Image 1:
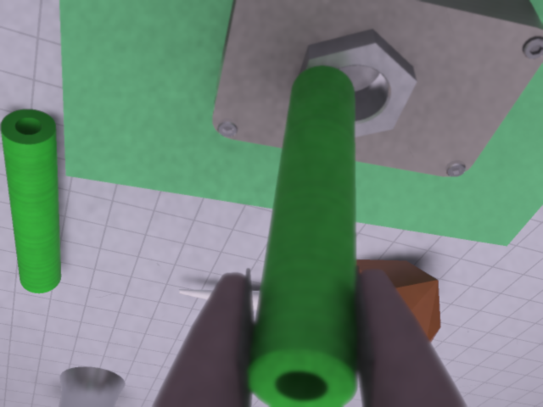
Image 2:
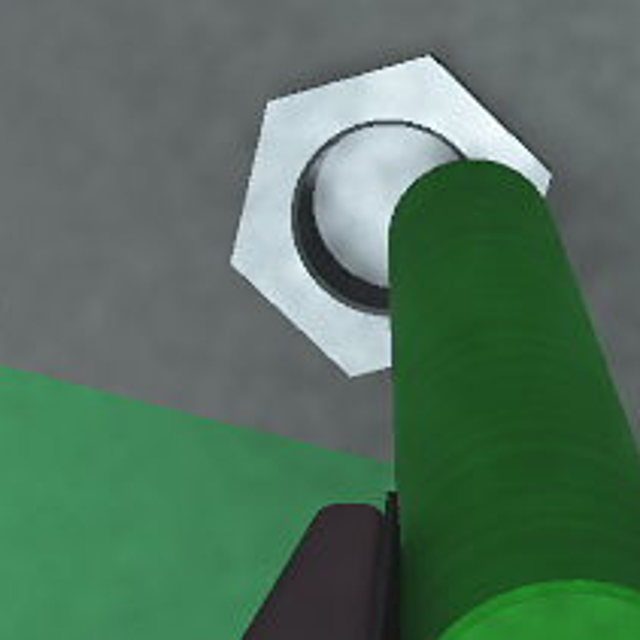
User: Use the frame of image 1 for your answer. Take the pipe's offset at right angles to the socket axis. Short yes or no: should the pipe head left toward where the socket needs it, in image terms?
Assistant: No
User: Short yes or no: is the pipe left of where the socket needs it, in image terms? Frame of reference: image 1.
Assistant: Yes
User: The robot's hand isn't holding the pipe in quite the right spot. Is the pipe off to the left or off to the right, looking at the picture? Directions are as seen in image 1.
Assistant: It's off to the left.
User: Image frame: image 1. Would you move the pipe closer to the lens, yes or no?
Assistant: No
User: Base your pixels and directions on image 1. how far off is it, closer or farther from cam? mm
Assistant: closer, 3.4 mm
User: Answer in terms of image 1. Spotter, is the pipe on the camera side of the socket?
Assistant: Yes
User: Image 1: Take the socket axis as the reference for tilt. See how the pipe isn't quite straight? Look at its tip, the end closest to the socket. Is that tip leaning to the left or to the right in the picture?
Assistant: Right
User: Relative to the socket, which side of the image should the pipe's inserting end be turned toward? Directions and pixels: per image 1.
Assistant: Left
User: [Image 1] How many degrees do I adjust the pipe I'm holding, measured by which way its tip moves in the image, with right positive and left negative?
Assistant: -4°
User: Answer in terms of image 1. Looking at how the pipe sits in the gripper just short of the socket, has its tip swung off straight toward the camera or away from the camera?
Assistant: Its tip has swung 9° away from the camera.
